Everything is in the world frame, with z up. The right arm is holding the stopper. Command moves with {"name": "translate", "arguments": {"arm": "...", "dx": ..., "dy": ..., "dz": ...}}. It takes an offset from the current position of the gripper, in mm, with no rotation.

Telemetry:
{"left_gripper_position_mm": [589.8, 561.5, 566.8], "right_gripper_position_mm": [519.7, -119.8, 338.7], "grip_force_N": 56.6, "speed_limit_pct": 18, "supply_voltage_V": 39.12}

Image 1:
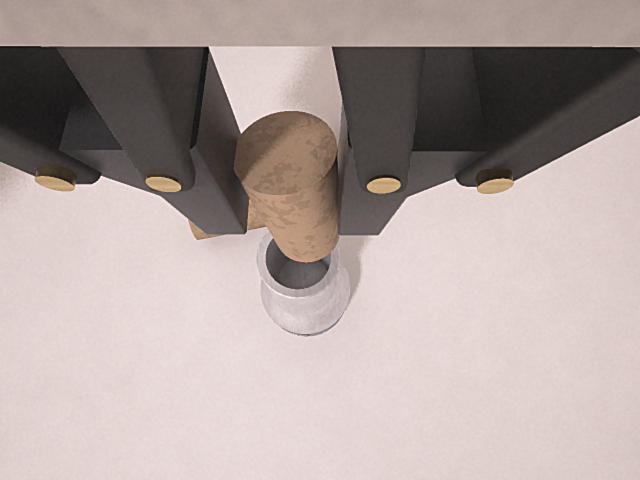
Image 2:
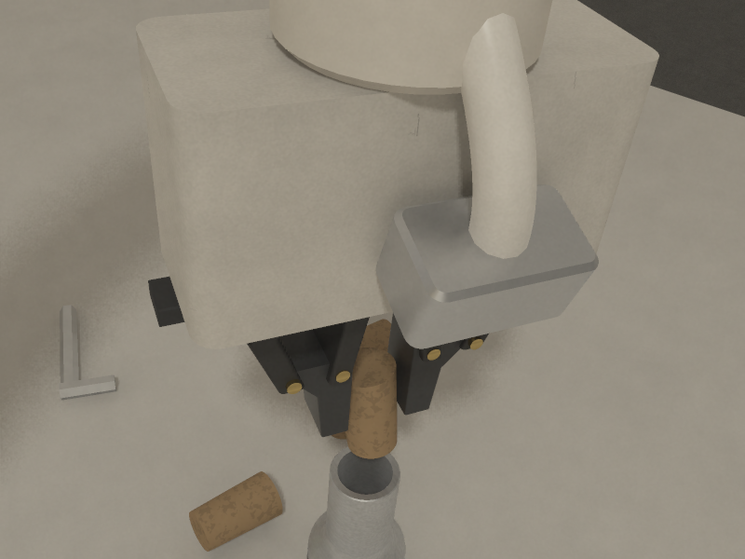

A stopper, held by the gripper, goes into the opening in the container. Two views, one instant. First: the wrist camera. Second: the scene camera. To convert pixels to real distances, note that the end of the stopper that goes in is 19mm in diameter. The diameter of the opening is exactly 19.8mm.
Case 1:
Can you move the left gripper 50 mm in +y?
{"name": "translate", "arguments": {"arm": "left", "dx": 0.0, "dy": 50.0, "dz": 0.0}}
